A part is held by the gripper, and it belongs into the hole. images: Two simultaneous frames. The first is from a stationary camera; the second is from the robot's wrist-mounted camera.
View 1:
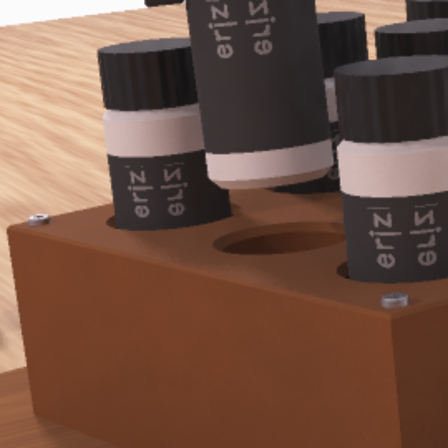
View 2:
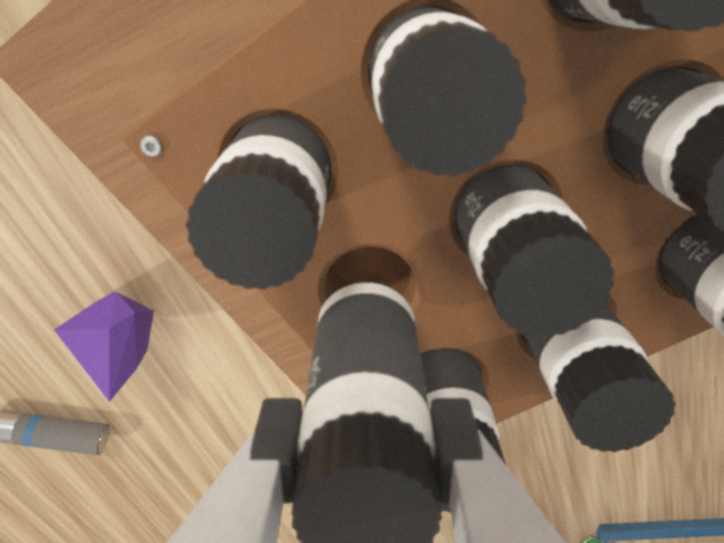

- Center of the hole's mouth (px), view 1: (285, 237)
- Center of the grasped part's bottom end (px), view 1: (272, 180)
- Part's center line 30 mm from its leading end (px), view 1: (253, 27)
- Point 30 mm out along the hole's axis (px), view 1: (269, 89)
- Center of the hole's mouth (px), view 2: (370, 290)
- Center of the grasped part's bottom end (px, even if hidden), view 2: (366, 321)
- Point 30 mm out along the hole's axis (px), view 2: (373, 359)
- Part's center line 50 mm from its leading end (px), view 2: (366, 472)
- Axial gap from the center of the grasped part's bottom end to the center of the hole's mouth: 12.2 mm
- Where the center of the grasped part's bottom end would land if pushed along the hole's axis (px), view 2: (365, 296)
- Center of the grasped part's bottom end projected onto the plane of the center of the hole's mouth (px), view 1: (279, 240)
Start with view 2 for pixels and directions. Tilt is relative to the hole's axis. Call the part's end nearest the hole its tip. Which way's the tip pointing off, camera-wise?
Away from the camera.
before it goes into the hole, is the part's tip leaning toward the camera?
no
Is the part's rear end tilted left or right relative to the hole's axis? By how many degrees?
Left, 1°
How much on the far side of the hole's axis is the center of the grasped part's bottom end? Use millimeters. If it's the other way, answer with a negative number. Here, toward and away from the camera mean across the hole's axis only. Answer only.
2.0
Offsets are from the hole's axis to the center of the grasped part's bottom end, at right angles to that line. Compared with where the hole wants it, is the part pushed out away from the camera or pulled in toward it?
Pushed out
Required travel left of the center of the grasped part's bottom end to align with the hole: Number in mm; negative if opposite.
-1.4
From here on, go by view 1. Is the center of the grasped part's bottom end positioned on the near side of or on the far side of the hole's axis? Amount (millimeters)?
Near side, 2.1 mm
